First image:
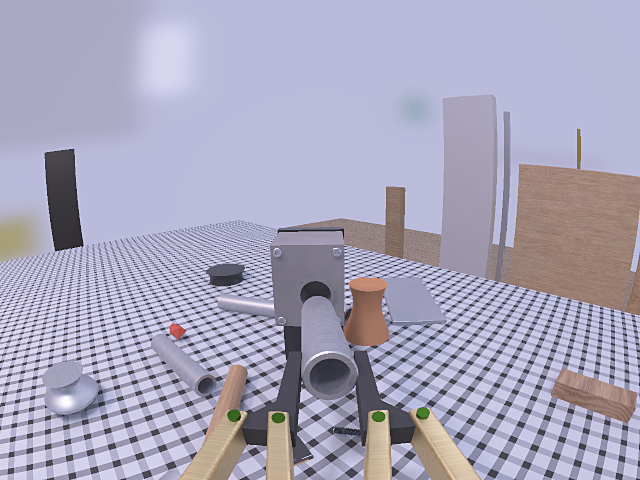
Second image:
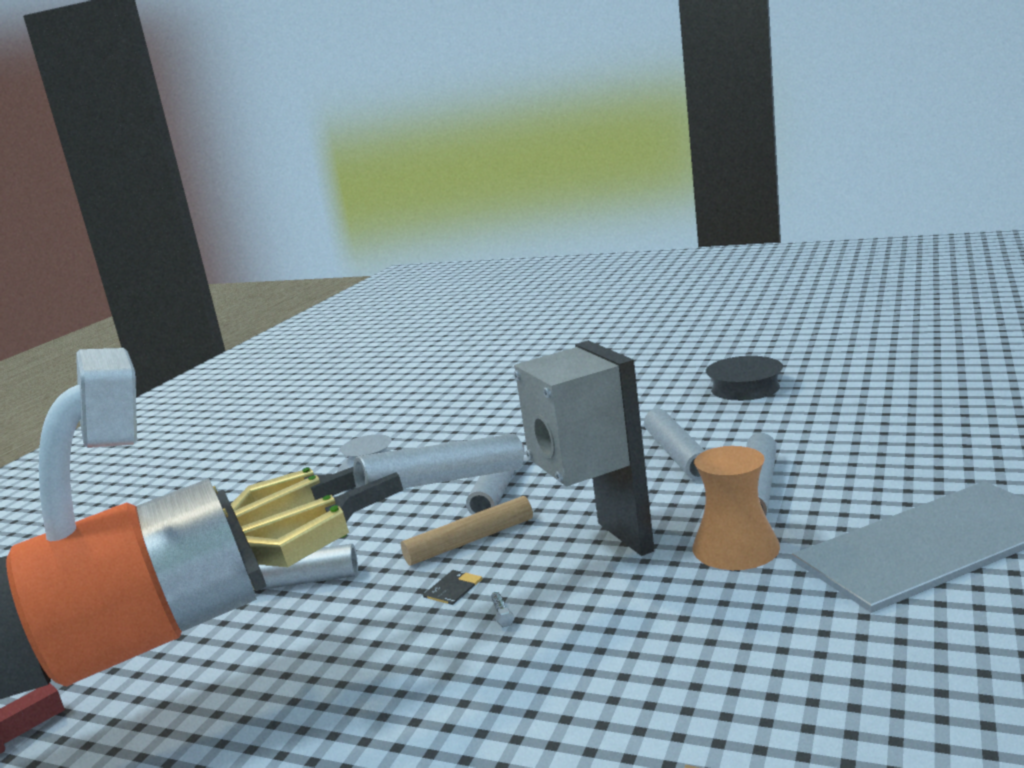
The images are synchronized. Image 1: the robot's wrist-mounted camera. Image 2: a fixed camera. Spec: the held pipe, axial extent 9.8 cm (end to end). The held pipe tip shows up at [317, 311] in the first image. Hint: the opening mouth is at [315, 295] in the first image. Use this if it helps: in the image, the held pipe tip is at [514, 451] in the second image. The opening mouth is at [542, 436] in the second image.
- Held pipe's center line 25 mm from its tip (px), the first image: [319, 322]
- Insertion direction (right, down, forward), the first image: [0.03, -0.23, 0.97]
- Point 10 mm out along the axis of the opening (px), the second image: [528, 441]
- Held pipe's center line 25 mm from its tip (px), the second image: [477, 457]
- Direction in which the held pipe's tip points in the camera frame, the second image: [0.87, -0.10, 0.48]
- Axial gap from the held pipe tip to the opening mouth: 20.6 mm
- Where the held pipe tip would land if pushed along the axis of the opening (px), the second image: [545, 442]
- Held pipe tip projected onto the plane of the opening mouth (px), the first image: [318, 299]
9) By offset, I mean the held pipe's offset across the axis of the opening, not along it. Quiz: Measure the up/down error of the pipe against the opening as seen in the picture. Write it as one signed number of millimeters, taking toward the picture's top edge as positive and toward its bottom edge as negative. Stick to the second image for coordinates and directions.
-3.6 mm
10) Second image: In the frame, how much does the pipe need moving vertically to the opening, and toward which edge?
3.6 mm, toward the top edge
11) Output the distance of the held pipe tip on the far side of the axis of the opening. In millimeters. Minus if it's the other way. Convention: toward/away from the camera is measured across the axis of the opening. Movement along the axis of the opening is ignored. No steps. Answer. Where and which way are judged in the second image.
-0.7
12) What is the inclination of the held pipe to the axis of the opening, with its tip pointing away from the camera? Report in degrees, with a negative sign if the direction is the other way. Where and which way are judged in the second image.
9
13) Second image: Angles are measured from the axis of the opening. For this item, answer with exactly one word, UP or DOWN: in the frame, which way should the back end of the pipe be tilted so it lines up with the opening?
DOWN
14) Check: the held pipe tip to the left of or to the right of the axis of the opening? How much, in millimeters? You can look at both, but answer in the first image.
2.5 mm right
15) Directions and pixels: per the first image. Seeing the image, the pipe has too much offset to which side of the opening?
The right
